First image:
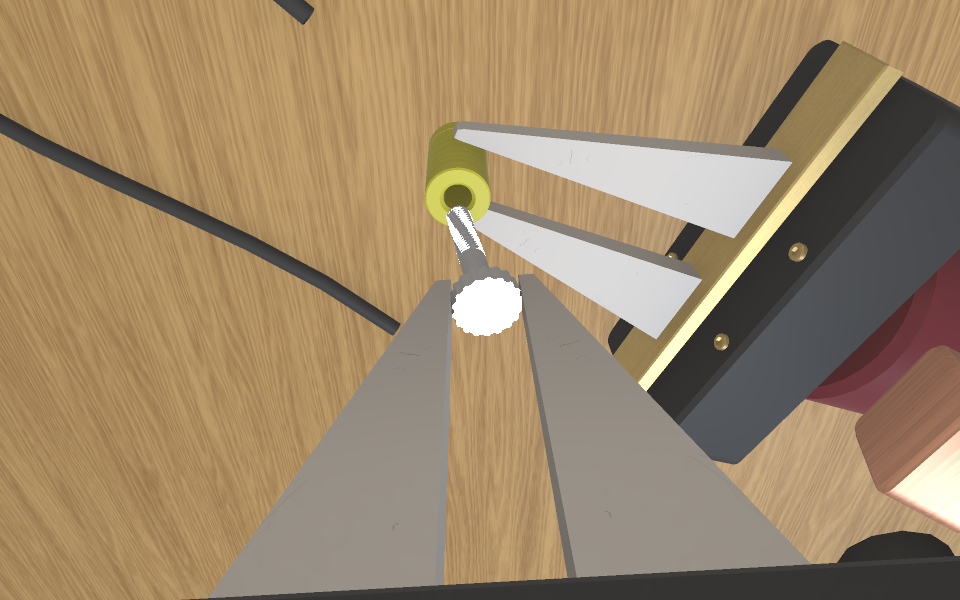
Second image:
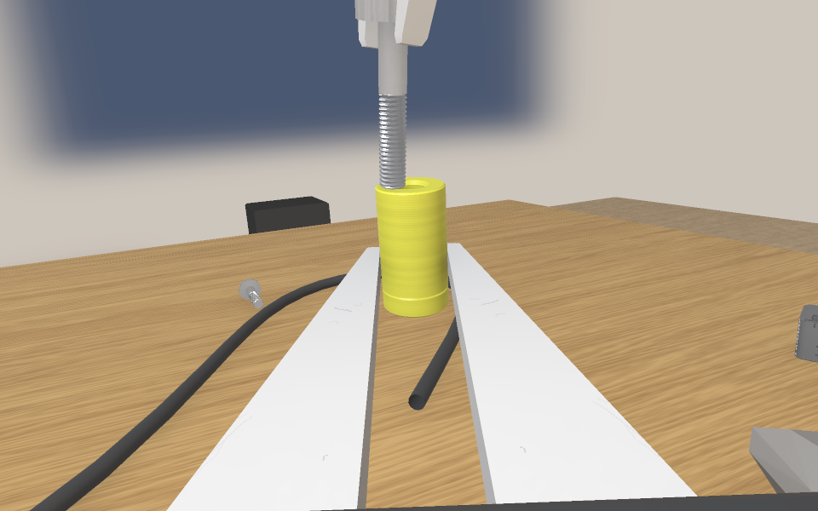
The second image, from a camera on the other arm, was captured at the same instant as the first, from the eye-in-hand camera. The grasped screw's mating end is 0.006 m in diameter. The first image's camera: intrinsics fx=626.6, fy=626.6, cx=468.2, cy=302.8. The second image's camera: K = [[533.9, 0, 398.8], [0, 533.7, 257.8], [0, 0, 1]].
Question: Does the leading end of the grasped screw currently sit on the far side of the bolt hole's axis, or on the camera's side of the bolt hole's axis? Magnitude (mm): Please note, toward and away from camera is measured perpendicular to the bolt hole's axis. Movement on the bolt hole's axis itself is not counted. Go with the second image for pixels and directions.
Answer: 2 mm to the camera's side
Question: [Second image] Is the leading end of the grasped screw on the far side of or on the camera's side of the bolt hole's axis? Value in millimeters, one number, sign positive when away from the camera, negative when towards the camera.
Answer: -2
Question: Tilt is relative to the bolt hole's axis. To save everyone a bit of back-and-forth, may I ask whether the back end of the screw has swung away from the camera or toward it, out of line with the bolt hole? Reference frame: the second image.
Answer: Toward
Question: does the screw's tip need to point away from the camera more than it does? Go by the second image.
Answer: no
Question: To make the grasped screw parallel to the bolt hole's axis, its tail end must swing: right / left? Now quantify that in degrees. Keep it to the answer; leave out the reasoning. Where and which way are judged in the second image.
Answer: 3.6 deg left
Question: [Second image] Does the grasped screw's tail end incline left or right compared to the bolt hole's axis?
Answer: right
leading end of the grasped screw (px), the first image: (458, 215)
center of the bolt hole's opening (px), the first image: (457, 199)
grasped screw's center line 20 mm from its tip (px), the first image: (472, 259)
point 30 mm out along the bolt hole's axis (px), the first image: (458, 268)
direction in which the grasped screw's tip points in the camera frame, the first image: [-0.17, -0.59, 0.79]
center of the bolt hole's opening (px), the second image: (410, 184)
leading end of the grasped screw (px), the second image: (392, 184)
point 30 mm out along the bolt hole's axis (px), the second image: (403, 41)
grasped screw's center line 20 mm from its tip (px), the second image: (392, 93)
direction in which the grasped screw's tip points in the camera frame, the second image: [-0.01, 0.88, 0.48]
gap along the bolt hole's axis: 1 mm
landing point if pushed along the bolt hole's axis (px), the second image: (392, 187)
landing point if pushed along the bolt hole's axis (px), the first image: (458, 214)
